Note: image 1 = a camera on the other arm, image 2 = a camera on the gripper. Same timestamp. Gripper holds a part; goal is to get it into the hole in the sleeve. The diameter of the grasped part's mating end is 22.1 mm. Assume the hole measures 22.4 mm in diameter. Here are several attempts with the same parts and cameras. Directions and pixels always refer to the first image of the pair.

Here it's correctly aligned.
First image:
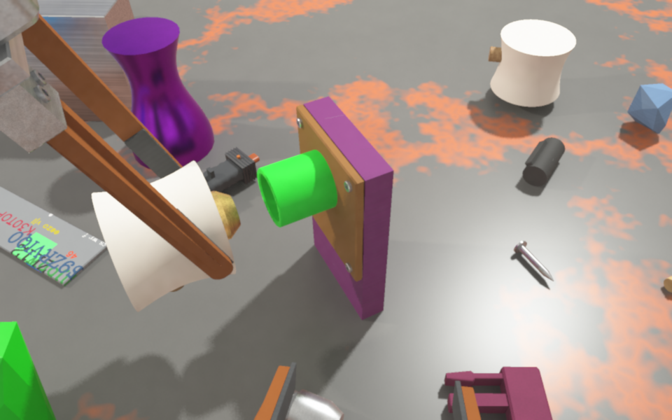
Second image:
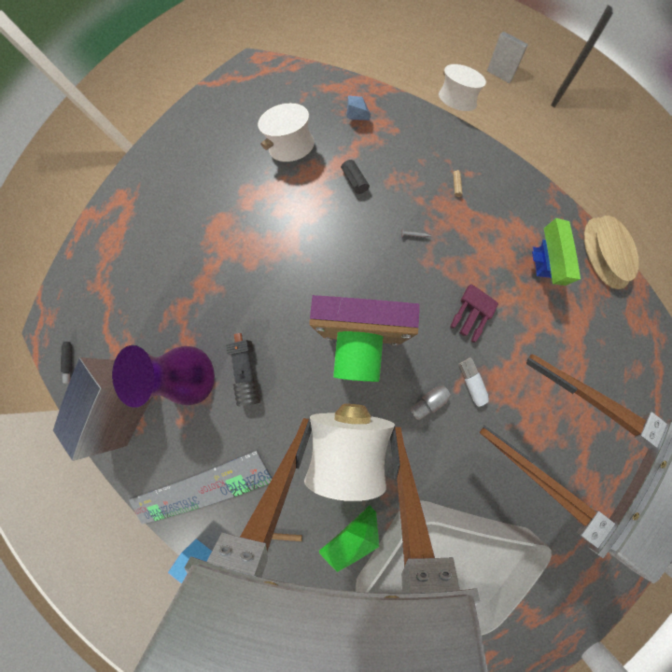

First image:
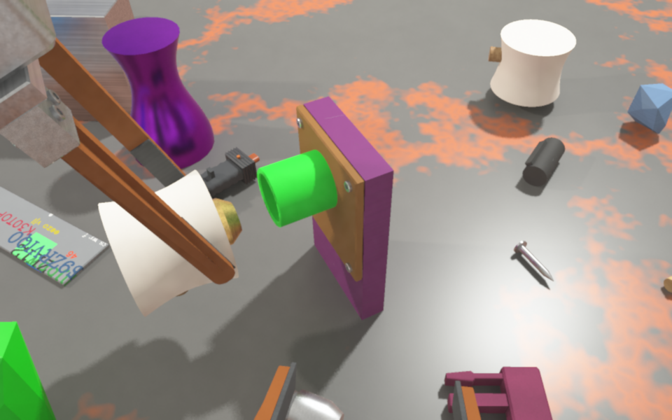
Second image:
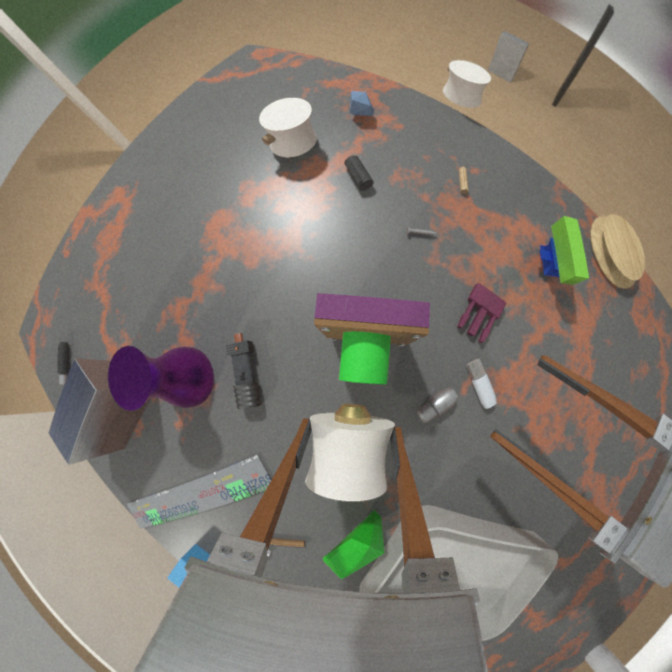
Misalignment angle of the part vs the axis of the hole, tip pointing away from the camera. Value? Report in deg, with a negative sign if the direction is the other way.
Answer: 0
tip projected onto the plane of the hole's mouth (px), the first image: (267, 205)

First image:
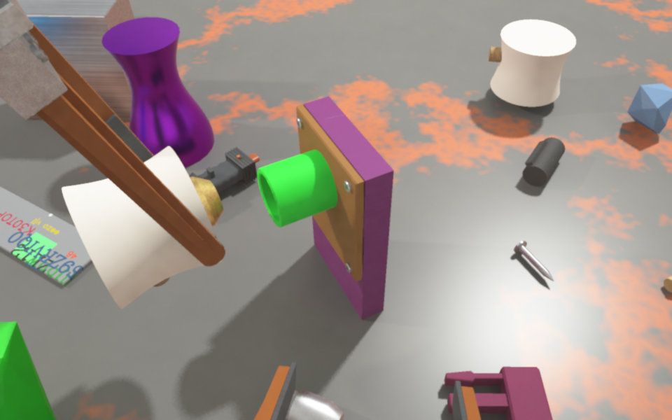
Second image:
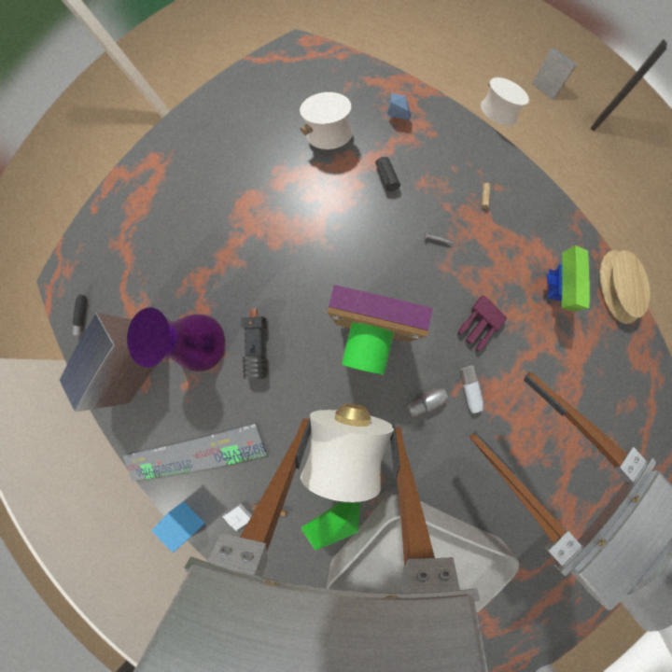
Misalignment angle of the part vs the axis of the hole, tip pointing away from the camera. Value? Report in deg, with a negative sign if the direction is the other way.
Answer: 2
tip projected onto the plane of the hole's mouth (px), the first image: (265, 178)

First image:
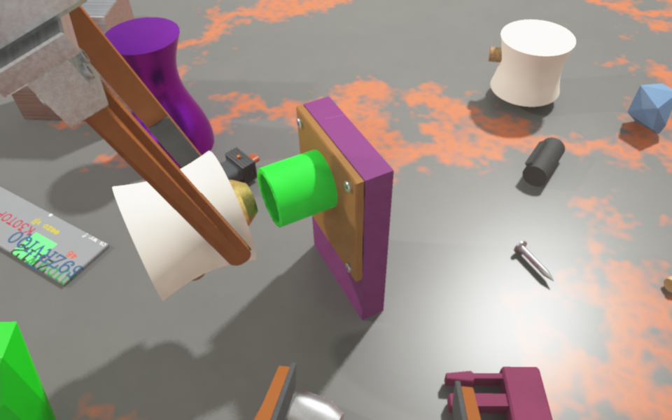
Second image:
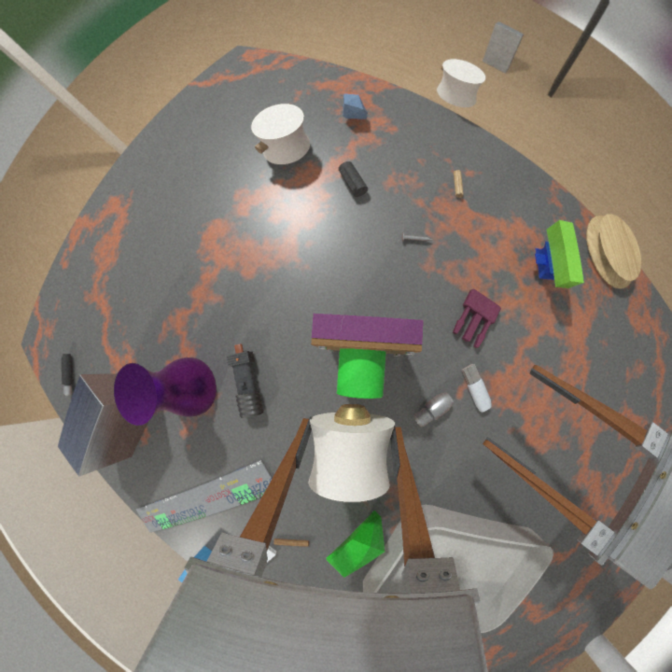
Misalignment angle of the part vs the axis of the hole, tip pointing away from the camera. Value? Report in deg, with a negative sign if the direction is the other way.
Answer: 0
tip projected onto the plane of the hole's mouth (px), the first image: (265, 192)

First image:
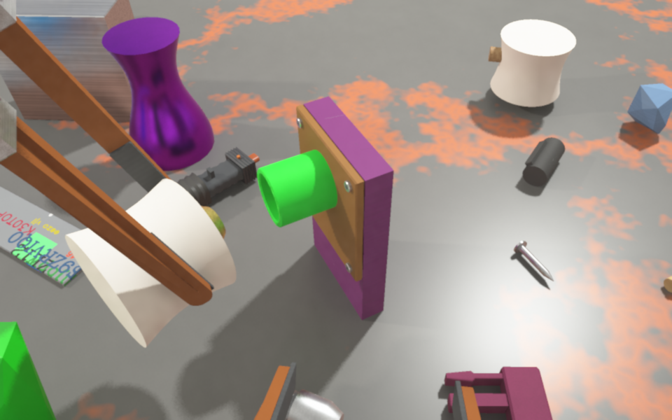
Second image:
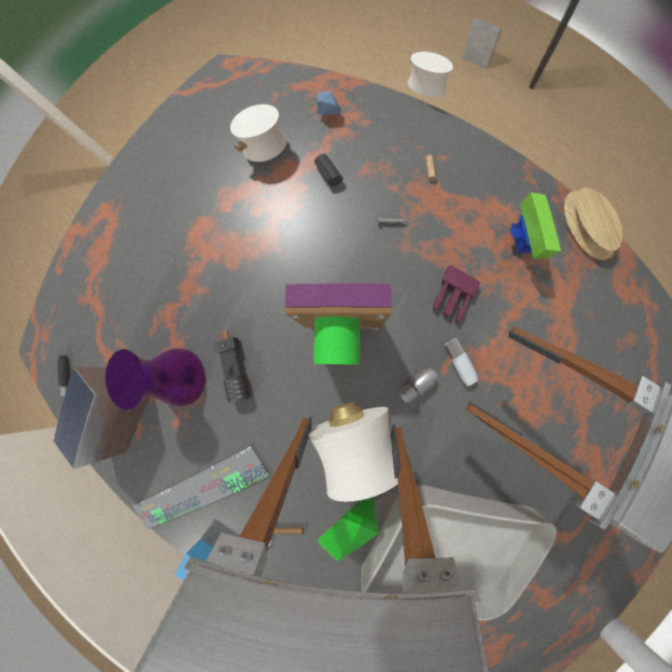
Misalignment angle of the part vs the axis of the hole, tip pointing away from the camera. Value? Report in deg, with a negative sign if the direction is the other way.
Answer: 13
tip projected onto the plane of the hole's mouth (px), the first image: (271, 200)

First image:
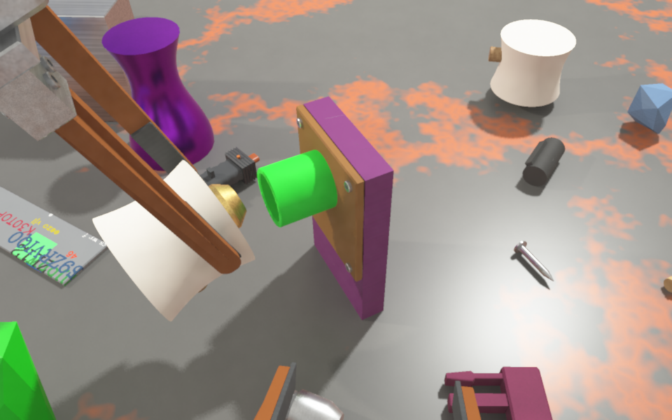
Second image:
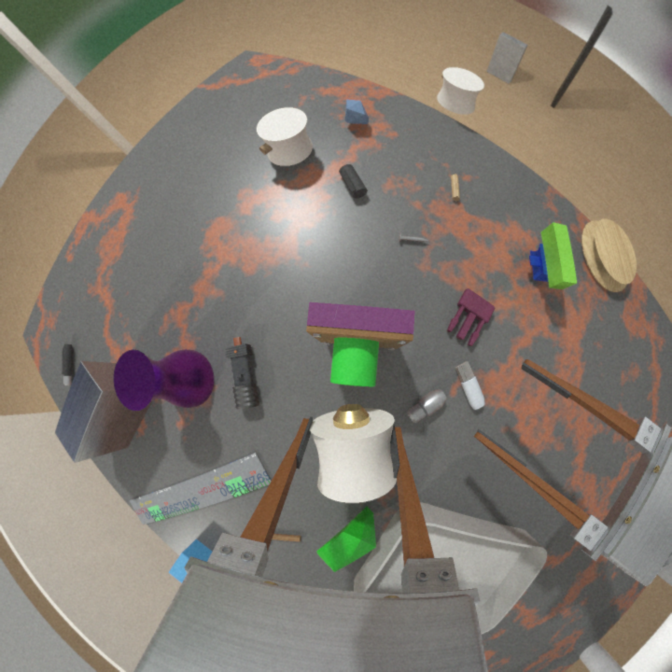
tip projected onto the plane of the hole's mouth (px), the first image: (266, 187)
